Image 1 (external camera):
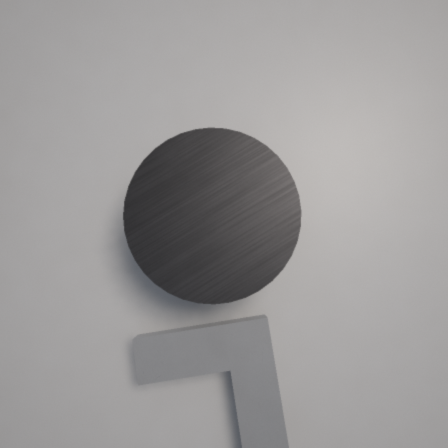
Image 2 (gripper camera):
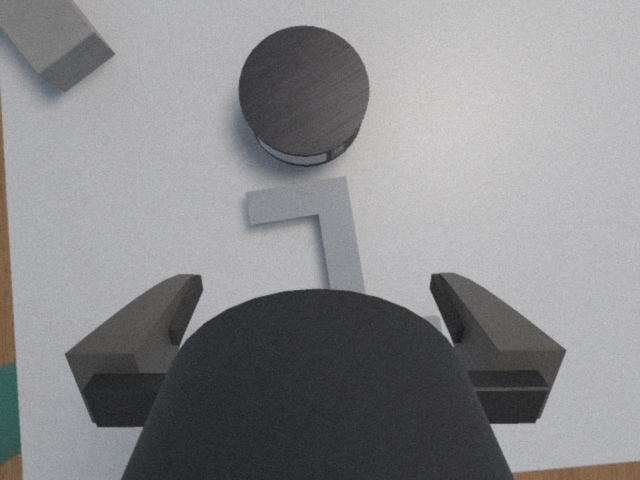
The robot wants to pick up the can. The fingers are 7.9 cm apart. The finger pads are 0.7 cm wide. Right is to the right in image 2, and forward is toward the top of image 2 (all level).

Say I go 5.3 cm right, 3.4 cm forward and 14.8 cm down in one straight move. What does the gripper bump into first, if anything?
The Z-shaped plastic piece
